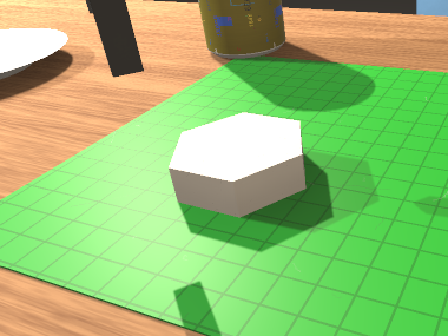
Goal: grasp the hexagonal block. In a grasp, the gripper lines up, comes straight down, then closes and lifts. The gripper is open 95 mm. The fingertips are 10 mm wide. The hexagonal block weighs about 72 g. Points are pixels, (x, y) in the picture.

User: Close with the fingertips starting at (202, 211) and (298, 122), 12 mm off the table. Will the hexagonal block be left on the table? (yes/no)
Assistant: no
